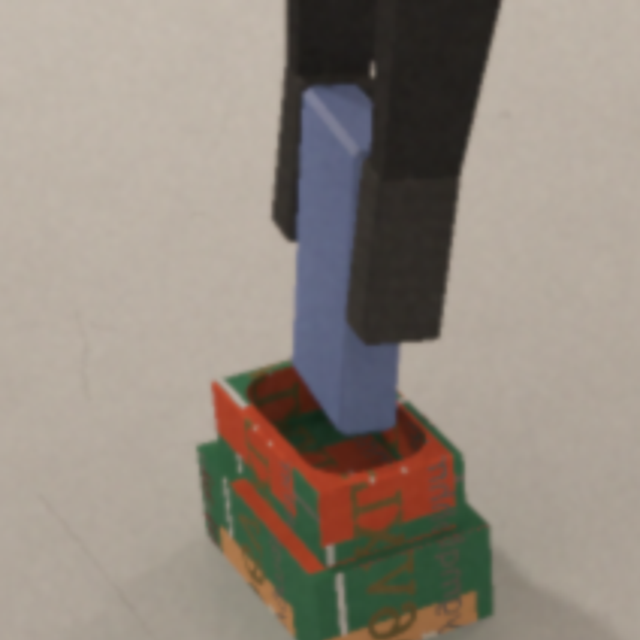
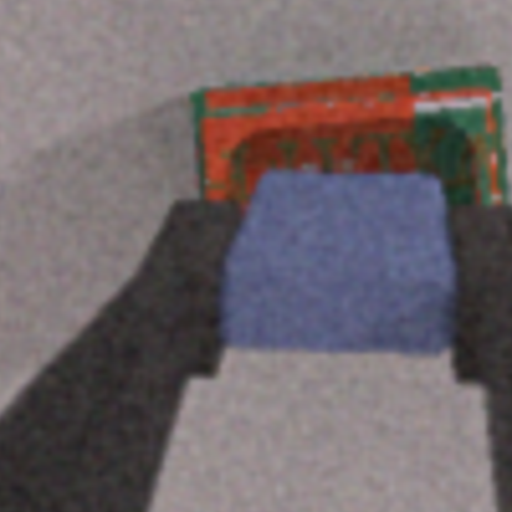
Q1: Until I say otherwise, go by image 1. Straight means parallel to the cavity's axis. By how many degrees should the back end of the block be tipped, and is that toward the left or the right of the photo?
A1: 7°, toward the left.
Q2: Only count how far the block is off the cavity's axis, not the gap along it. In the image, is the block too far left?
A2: No
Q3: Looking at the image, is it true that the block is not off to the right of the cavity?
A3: No
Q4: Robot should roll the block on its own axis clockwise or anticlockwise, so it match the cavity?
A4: anticlockwise
